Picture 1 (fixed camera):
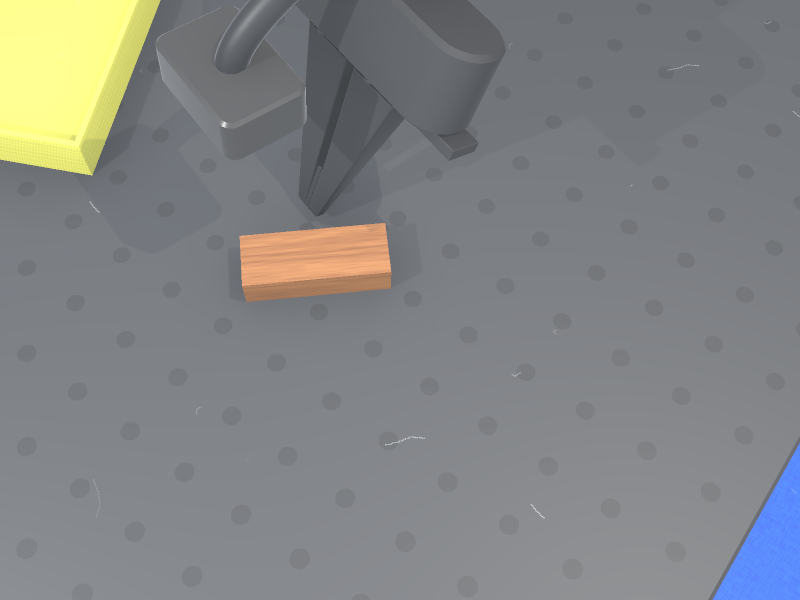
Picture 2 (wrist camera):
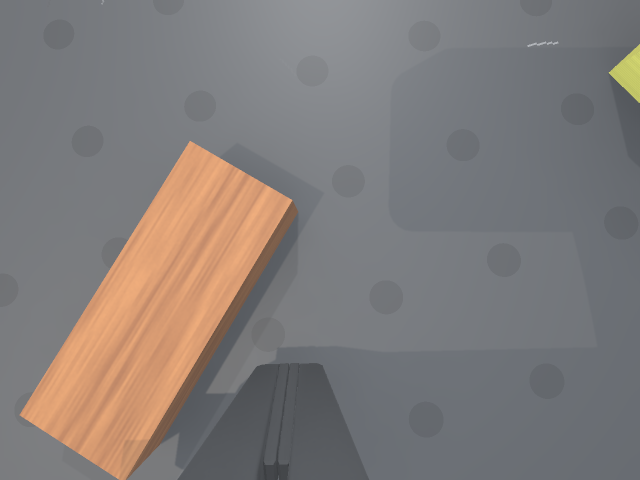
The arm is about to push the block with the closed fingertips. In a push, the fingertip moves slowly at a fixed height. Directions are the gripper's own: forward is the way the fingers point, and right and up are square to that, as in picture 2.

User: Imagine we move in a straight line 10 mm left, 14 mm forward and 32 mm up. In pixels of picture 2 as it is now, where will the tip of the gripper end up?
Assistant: (250, 232)

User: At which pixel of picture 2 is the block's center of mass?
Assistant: (173, 302)

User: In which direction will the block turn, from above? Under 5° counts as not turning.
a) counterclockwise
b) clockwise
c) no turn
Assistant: a
